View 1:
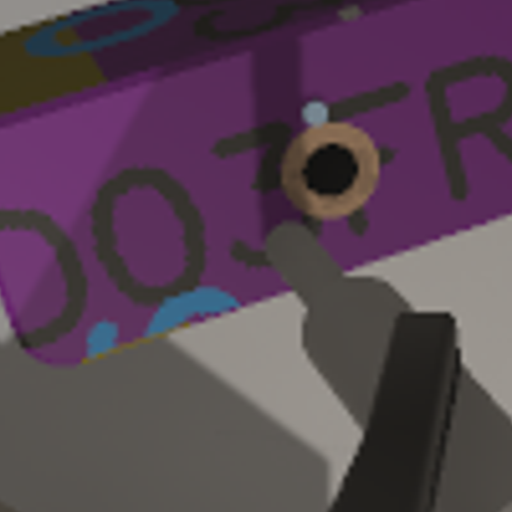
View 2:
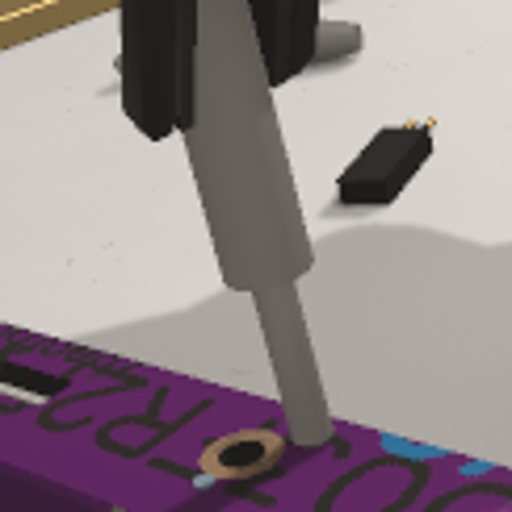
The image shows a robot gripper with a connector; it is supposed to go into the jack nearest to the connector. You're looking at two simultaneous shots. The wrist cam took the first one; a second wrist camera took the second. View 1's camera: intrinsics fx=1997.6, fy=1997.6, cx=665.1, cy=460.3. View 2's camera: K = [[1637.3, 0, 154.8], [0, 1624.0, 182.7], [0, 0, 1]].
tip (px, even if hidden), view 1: (286, 242)
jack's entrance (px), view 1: (330, 170)
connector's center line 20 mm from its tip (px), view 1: (364, 338)
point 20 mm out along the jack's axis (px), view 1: (407, 260)
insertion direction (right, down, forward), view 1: [-0.41, -0.44, 0.80]
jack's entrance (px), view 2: (241, 454)
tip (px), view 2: (314, 439)
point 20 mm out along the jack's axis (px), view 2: (190, 267)
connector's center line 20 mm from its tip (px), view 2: (263, 249)
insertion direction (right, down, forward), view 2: [0.25, 0.90, 0.36]
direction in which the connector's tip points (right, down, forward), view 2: [0.26, 0.90, 0.34]
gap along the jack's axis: 0 mm
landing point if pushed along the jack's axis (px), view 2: (314, 441)
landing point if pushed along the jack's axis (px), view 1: (286, 241)
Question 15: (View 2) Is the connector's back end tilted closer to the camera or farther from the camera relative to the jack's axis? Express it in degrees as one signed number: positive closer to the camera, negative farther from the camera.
-1
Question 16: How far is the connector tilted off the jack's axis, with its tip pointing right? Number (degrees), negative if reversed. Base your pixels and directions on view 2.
1
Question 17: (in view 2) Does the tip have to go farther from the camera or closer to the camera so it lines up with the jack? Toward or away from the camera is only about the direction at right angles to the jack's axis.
farther
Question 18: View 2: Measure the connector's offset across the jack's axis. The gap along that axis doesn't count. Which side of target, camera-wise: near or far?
Near.
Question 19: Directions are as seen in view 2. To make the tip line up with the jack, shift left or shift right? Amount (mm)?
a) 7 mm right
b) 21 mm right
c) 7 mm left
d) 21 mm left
c
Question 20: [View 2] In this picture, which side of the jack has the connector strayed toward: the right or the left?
It has strayed toward the right.
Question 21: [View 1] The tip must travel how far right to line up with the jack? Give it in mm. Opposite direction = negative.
4
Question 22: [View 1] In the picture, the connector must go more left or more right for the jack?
More right
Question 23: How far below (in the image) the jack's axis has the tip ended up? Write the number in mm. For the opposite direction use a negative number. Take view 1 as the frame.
6
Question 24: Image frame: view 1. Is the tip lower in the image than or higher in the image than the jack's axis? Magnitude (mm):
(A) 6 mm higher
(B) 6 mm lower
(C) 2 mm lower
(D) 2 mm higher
B
